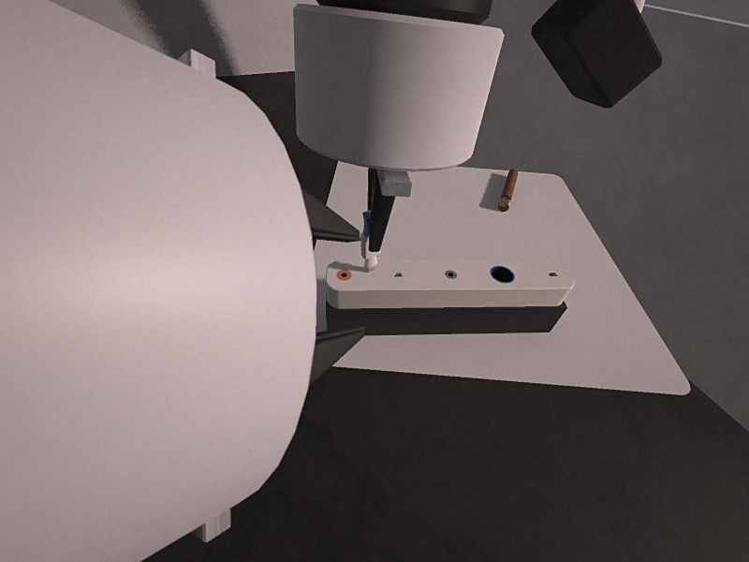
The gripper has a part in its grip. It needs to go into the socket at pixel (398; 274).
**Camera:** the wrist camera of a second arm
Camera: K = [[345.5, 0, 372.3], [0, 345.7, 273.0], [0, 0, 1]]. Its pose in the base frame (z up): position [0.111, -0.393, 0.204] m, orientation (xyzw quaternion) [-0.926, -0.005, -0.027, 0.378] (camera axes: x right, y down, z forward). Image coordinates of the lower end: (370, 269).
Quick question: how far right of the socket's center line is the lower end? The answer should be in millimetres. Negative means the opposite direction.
-18
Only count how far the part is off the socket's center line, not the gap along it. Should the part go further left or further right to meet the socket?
right
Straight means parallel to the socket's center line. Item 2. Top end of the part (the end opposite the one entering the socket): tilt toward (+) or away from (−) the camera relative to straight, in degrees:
10°
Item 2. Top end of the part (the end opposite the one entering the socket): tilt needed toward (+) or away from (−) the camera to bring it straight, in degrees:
-10°
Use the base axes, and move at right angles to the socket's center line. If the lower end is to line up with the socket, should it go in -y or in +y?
-y
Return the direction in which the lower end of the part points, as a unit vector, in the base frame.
[0.05, 0.17, -0.98]
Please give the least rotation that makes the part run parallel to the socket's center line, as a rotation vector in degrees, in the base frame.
[-10, 3, 0]
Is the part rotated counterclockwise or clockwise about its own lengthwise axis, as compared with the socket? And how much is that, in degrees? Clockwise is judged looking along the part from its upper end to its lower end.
Unclear from this view: somewhere between 14° counterclockwise and 57° counterclockwise. A closer look or another angle would help.
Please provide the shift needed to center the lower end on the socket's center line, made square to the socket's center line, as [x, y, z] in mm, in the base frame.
[17.4, -3.2, 0.0]
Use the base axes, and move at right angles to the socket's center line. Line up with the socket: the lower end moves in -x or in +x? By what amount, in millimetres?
17 mm +x
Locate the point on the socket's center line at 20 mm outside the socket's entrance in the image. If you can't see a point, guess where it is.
(401, 251)
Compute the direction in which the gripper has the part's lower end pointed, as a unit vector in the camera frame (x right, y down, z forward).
[0.00, 0.57, 0.82]
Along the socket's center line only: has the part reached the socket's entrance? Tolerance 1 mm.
yes
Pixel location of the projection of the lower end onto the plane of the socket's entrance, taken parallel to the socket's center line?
(370, 270)
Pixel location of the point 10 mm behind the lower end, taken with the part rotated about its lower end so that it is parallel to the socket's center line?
(371, 258)
